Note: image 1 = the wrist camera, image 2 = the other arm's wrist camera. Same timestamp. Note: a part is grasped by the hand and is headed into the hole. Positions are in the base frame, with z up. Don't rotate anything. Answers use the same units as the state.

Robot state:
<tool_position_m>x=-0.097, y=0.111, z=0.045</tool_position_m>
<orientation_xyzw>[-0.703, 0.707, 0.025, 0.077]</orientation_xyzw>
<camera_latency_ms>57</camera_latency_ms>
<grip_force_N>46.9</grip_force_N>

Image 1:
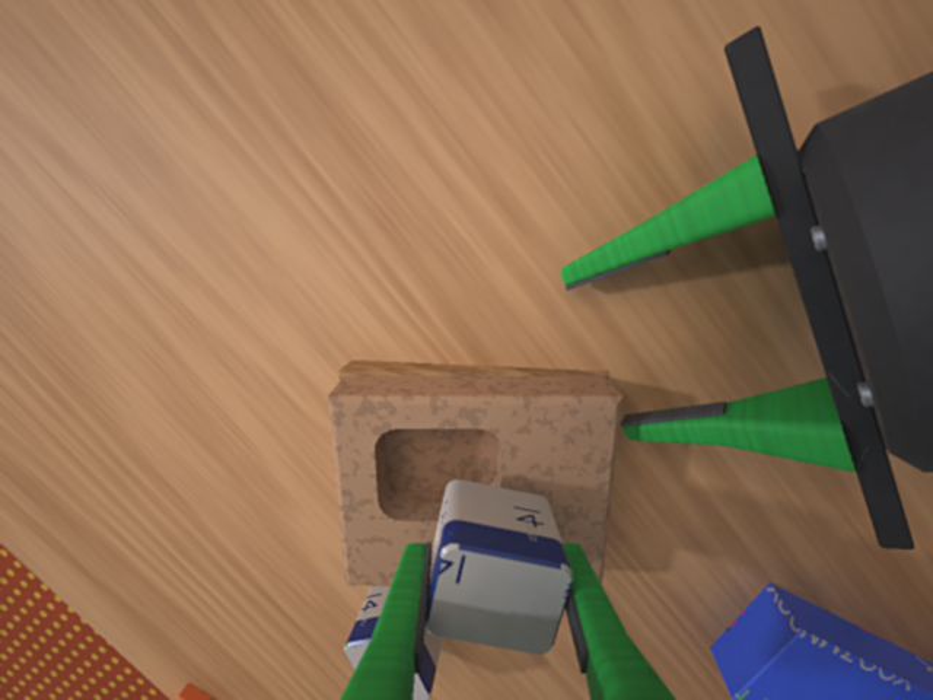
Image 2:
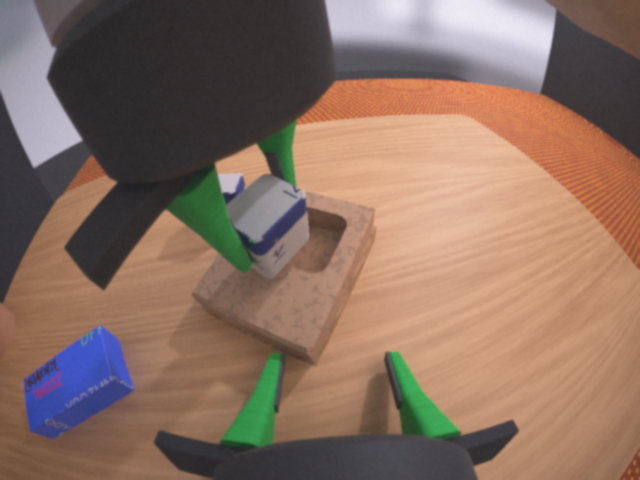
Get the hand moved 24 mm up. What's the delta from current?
x=0.000, y=0.000, z=0.024
